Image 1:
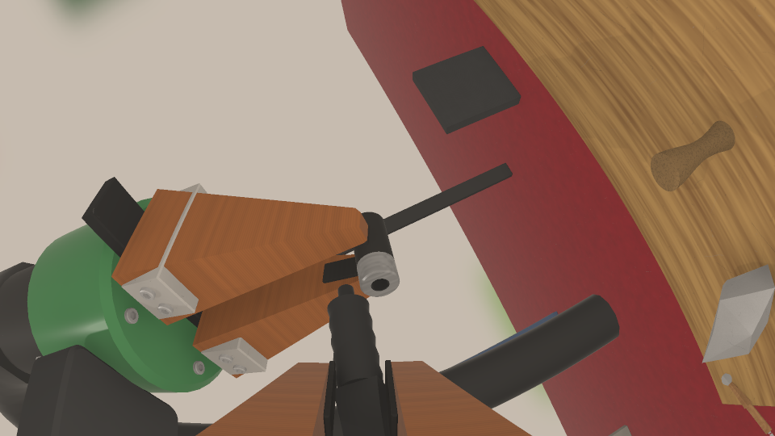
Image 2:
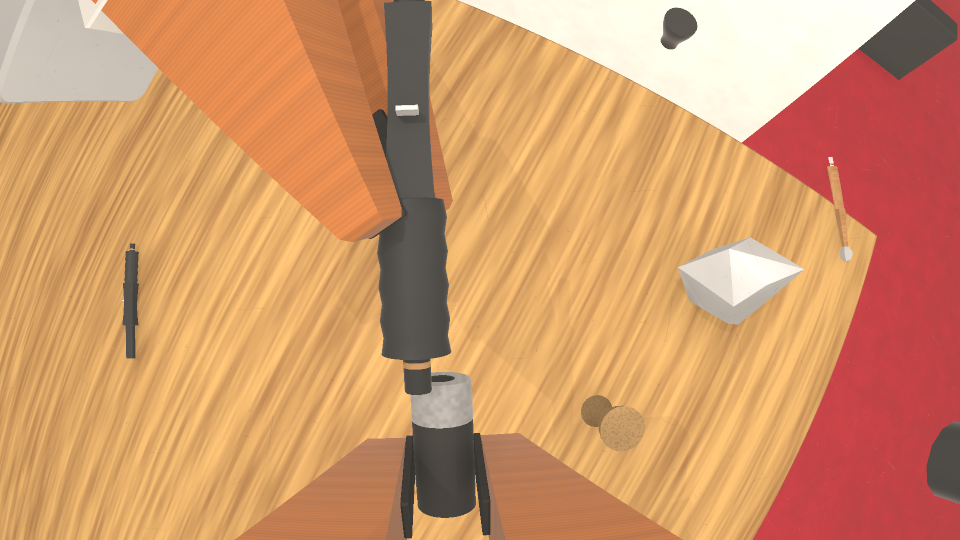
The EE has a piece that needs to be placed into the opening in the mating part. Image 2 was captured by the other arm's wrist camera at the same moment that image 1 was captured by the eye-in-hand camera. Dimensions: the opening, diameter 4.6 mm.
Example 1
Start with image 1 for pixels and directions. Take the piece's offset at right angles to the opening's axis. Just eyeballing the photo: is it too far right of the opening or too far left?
It's too far left.

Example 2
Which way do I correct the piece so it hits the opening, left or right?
right

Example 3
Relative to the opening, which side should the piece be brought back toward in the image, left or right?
Right

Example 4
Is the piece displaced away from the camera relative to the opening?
No

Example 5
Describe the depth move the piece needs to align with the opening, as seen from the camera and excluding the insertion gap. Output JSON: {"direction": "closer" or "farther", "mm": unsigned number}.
{"direction": "farther", "mm": 1}
